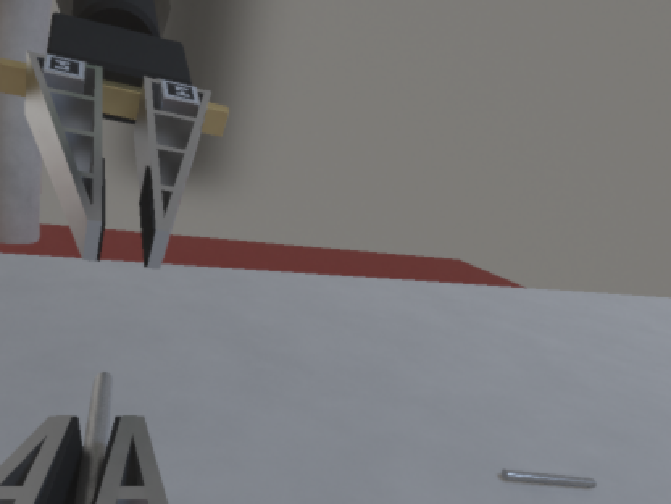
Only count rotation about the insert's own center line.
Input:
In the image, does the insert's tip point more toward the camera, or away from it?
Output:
Away
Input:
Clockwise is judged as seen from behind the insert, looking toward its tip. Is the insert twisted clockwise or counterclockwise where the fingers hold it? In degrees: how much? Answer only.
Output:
21° clockwise
